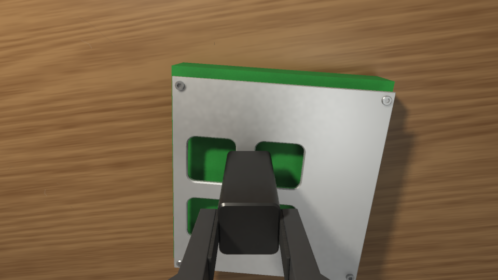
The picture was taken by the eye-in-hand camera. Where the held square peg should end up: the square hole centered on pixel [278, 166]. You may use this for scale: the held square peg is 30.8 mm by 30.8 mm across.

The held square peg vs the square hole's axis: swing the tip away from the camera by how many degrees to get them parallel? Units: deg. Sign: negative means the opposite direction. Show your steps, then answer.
Tip at (248, 170)
50 mm back along its center line: (248, 209)
If it were straight, that would be at (245, 206)
The difference has a component of 2.9 px away from the camera
At about 1.59 px/mm, that's 2.9 / 1.59 = 1.8 mm
Its tail end leans asin(1.8 / 50) = 2° that way, so its tip points toward the camera
Final answer: 2

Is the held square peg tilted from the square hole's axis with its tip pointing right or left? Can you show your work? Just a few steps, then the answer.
Tip at (248, 170)
50 mm back along its center line: (248, 209)
If it were straight, that would be at (245, 206)
The difference has a component of 3.7 px right
At about 1.79 px/mm, that's 3.7 / 1.79 = 2.1 mm
Its tail end leans asin(2.1 / 50) = 2° that way, so its tip points left
Final answer: Left

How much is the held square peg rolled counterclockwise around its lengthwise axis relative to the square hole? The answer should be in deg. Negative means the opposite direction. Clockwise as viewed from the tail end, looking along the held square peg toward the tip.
4
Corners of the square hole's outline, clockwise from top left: (255, 141), (305, 145), (299, 189), (252, 186)
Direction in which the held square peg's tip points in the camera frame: [0.00, -0.34, 0.94]
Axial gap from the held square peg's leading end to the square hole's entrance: 5.6 mm
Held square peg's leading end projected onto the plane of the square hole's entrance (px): (249, 167)
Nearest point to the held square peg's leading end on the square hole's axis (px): (278, 169)
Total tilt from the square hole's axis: 3 deg
